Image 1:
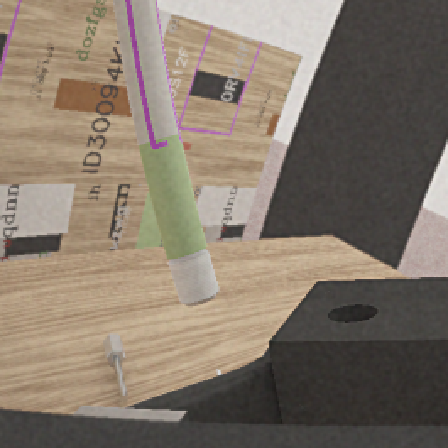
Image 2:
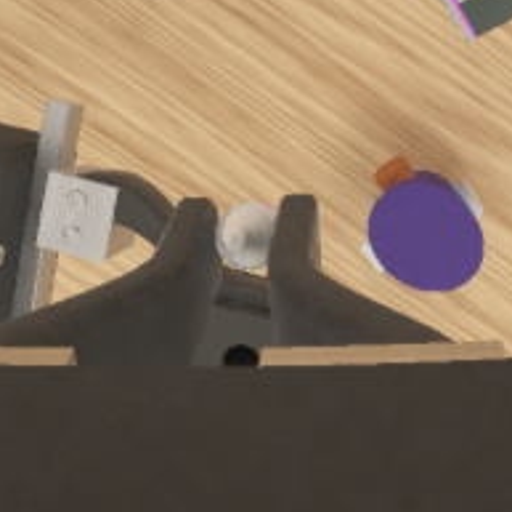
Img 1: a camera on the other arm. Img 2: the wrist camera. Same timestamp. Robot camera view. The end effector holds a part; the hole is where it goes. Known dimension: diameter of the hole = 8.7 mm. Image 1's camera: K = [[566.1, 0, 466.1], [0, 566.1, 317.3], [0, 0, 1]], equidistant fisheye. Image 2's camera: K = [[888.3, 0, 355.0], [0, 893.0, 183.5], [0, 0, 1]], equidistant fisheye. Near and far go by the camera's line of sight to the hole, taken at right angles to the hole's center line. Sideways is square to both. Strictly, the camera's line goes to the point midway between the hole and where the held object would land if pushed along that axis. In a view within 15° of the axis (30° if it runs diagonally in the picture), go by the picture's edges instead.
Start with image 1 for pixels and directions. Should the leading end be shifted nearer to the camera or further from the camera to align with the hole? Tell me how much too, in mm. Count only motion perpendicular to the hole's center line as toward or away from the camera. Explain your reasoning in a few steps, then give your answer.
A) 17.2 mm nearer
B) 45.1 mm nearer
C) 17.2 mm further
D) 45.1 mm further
Image 1: leading end at (201, 300), hole at (352, 313)
Image 2: leading end at (297, 231), hole at (241, 363)
Let g be the gap along the axis, d the offset away from image 1's camera, and s the offset to the right in image 1
s ≈ -27.3 mm
In image 1 it looks 5.3 mm out along the axis: 0.94 g + 0.33 d + 0.05 s = 5.3
In image 2 it looks -2.2 mm across the axis (right is positive): 0.81 d + 0.59 s = -2.2
Solving: g = 1.1 mm, d = 17.2 mm
Answer: A

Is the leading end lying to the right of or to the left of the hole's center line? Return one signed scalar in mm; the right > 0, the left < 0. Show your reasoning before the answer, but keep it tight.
Leading end at (201, 300), hole at (352, 313)
Gap along the axis ≈ 1.1 mm
Pushed straight in, it lands at (201, 305)
Its miss has a component of 148.4 px to the left
Scale that way ≈ 5.43 px/mm
Offset = 148.4 / 5.43 = 27.3 mm
Answer: -27.3

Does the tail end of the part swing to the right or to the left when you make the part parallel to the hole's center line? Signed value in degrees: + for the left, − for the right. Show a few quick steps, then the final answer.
Leading end at (201, 300)
50 mm back along its center line: (141, 44)
If it were straight, that would be at (174, 36)
The difference has a component of 34.3 px to the left
At about 5.31 px/mm, that's 34.3 / 5.31 = 6.5 mm
Its tail end leans asin(6.5 / 50) = 7° that way, so its leading end points to the right
Answer: -7
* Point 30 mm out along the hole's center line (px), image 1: (339, 134)
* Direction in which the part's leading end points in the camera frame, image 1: [0.15, 0.92, 0.37]
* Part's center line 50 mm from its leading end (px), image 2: (273, 234)
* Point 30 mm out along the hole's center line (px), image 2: (217, 408)
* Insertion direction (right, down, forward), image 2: [0.02, -0.09, 1.00]
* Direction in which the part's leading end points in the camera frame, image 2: [0.01, 0.05, 1.00]
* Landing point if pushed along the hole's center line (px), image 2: (298, 231)
